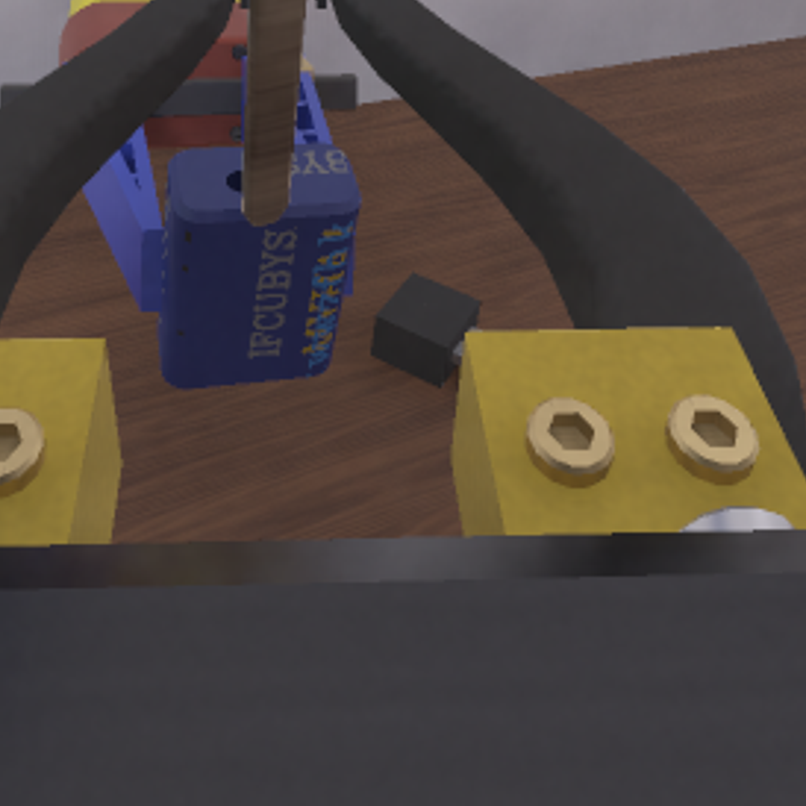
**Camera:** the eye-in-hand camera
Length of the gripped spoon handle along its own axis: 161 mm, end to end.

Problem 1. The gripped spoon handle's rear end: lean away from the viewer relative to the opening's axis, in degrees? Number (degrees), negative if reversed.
-14

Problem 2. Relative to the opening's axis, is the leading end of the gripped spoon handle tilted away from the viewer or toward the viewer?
away

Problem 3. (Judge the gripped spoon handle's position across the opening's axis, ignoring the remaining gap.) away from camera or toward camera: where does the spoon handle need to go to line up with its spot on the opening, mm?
away from camera, 10 mm

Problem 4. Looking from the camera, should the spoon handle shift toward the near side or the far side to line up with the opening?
Far side

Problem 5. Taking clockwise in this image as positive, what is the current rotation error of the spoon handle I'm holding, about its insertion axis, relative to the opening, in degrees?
-10°

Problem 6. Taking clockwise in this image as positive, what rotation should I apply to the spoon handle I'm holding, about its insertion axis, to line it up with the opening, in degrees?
+10°

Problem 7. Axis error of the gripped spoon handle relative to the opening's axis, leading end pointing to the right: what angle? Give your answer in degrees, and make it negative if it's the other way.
2

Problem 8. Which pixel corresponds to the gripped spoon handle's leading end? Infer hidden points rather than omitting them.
x=264, y=219

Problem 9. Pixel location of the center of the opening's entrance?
x=254, y=180

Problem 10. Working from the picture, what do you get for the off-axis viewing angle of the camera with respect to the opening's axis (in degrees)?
48

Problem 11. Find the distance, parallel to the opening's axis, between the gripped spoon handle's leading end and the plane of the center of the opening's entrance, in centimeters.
0.1 cm

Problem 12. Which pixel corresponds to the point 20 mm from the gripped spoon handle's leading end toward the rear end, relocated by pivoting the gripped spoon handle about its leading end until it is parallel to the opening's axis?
x=276, y=127

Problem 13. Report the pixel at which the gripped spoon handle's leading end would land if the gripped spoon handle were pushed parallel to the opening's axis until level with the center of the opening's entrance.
x=264, y=221
